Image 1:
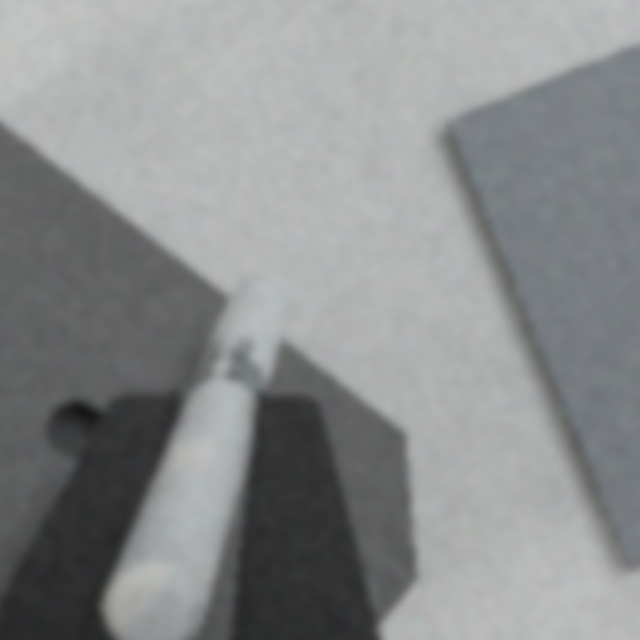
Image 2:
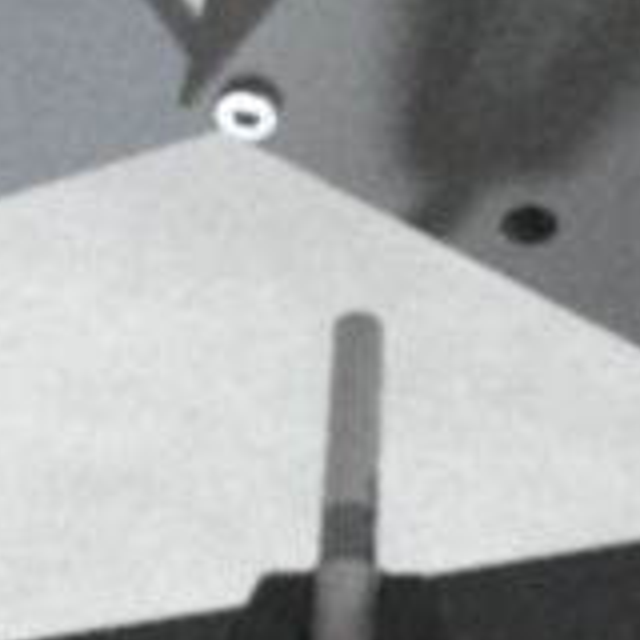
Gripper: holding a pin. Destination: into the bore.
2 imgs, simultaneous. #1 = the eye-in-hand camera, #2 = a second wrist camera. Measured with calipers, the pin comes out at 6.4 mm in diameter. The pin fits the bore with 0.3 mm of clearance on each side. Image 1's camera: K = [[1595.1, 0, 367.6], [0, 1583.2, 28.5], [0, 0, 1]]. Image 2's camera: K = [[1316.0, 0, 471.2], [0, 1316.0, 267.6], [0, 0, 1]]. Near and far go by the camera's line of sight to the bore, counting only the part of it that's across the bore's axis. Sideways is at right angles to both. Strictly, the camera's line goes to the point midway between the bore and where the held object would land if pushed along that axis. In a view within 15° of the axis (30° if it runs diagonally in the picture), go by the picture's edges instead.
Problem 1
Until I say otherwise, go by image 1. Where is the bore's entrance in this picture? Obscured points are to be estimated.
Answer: [77, 430]
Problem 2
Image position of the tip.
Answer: [261, 296]
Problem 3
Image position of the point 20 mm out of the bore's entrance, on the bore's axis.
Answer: [40, 495]
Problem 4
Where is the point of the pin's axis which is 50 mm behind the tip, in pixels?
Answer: [198, 482]
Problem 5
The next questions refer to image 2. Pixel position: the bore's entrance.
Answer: [529, 225]
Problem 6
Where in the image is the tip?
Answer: [359, 323]
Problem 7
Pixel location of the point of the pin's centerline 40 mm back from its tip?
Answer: [344, 616]
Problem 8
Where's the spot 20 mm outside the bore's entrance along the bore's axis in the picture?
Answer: [532, 365]
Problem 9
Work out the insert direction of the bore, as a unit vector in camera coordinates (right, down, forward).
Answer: [0.01, -0.75, 0.66]
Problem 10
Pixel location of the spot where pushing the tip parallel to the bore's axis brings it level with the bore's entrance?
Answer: [360, 309]
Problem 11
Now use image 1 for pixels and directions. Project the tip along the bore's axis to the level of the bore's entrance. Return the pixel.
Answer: [263, 292]
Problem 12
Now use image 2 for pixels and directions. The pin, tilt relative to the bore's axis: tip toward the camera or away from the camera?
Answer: Away
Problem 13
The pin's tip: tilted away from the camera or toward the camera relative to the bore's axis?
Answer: Away
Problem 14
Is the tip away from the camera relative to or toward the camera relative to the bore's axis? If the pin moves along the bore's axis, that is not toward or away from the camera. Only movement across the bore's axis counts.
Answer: Away
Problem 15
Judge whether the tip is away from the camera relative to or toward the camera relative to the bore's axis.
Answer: Away
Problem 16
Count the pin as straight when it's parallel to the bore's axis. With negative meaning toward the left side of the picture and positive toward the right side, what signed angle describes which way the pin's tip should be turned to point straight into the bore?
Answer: +2°
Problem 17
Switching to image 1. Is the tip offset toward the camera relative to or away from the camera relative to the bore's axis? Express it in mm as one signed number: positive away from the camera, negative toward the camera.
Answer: -22
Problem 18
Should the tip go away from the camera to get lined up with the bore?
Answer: Yes
